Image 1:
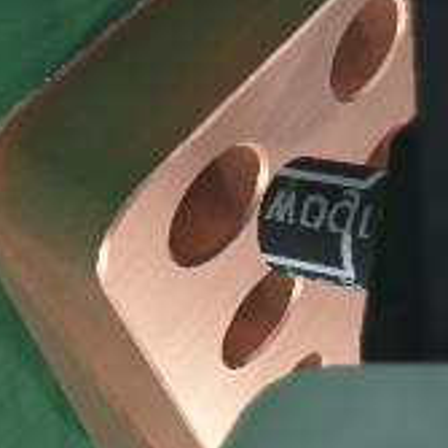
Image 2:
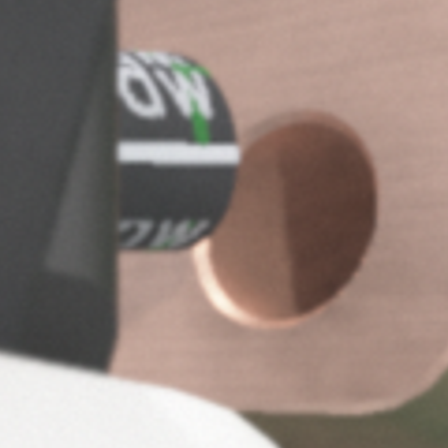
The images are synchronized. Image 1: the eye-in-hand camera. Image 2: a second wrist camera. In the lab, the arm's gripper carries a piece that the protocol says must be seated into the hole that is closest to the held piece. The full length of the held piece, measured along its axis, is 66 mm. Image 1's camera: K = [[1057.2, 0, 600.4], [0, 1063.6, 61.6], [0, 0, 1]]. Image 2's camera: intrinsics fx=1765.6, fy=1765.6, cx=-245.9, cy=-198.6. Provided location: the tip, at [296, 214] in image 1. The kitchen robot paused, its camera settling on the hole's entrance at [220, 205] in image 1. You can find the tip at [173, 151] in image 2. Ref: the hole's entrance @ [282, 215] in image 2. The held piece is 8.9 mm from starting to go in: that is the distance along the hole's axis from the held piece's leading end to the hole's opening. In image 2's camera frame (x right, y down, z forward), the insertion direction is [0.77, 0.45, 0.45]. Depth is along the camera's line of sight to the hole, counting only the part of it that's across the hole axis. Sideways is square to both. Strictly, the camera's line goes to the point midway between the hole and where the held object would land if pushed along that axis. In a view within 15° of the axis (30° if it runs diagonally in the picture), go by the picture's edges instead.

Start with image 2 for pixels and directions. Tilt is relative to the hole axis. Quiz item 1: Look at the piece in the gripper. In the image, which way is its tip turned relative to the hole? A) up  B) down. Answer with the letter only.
A
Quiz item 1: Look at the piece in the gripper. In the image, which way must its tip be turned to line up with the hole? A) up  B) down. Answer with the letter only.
B
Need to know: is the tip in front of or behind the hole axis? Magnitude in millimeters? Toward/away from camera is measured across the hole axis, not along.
Behind, 6.9 mm
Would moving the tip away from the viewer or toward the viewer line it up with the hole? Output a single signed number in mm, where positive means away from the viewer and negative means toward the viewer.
-6.9
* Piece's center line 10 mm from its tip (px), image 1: [348, 224]
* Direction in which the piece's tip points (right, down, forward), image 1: [-0.91, -0.09, 0.41]
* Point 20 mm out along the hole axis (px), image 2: [136, 137]
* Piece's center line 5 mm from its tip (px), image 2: [131, 150]
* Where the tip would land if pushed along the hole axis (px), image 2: [235, 184]
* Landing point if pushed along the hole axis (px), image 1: [251, 189]
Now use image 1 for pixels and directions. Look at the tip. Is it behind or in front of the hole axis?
Behind
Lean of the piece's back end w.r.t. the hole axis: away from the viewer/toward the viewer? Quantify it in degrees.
Toward, 15 degrees
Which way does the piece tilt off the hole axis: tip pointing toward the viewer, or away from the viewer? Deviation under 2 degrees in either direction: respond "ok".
Away
